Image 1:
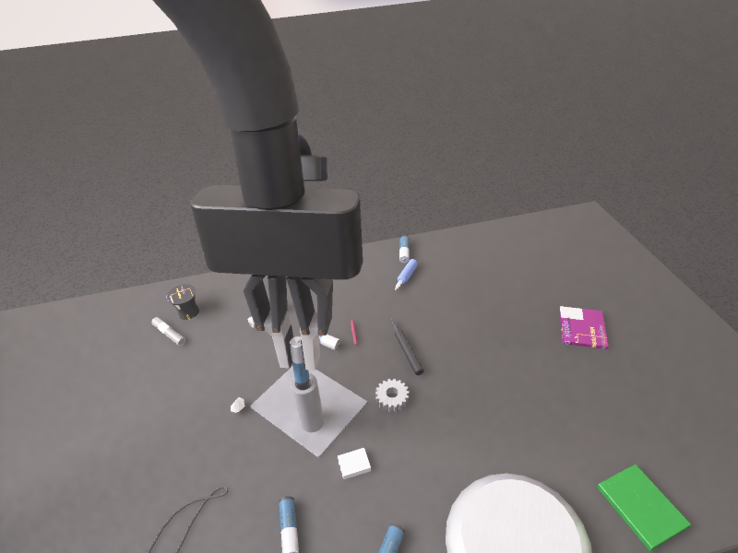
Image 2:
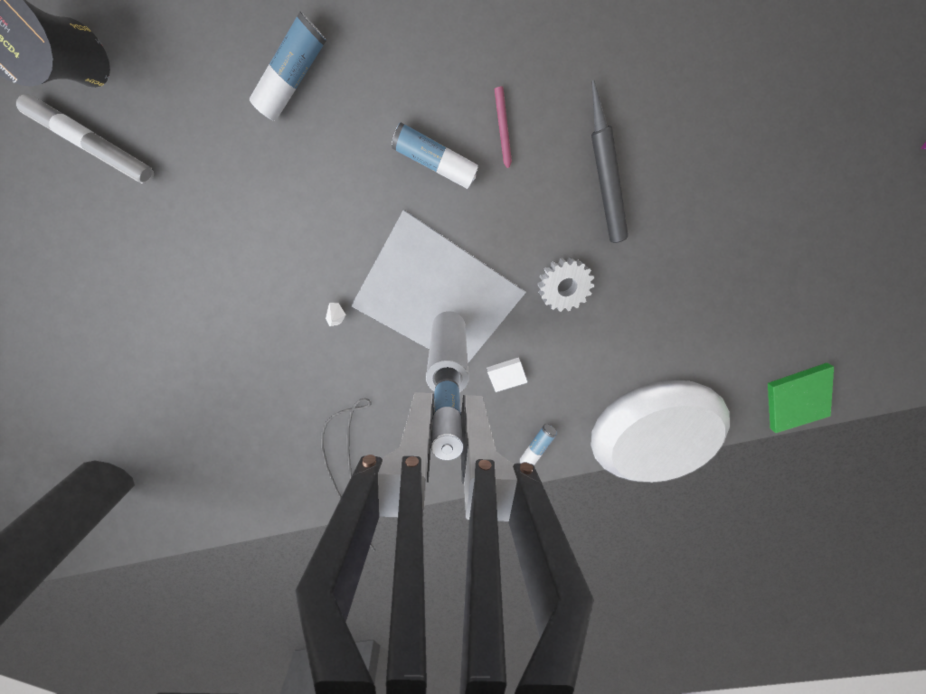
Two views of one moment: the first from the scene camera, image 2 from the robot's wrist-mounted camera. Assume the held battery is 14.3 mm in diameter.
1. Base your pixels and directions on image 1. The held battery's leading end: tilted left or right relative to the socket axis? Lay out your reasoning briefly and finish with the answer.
Leading end at (302, 380)
50 mm back along its center line: (297, 341)
If it were straight, that would be at (294, 346)
The difference has a component of 3.5 px right
At about 1.11 px/mm, that's 3.5 / 1.11 = 3.2 mm
Its back end leans asin(3.2 / 50) = 4° that way, so its leading end points left
Answer: left
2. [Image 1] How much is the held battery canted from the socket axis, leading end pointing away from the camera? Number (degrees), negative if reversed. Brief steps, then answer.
If it were straight, the held battery would be seen about 38° from end-on
It's seen about 45° from end-on
Its back end leans 45 - 38 = 7° away from the camera, so its leading end points towards the camera
Answer: -7
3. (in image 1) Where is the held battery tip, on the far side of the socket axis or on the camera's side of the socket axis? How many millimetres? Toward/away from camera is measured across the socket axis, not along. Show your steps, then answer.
Image 1: leading end at (302, 380), socket at (303, 382)
Image 2: leading end at (447, 389), socket at (447, 378)
Let g be the gap along the axis, d the offset away from image 1's camera, and s the offset to the right in image 1
s ≈ -0.8 mm
In image 1 it looks 2.9 mm out along the axis: 0.61 g + 0.79 d = 2.9
In image 2 it looks 5.9 mm out along the axis: 0.6 g - 0.75 d - 0.3 s = 5.9
Solving: g = 7.1 mm, d = -1.8 mm
Answer: camera's side, 1.8 mm
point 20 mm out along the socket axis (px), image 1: (301, 370)
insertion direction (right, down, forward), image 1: [0.05, 0.75, 0.66]
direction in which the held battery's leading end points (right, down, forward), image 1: [0.02, 0.83, 0.56]
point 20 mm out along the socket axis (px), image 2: (446, 400)
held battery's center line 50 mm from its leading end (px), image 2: (447, 447)
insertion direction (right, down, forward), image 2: [0.00, -0.50, 0.87]
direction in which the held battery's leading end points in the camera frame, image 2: [-0.02, -0.38, 0.92]
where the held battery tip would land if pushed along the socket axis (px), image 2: (447, 381)
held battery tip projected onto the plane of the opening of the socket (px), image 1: (303, 384)
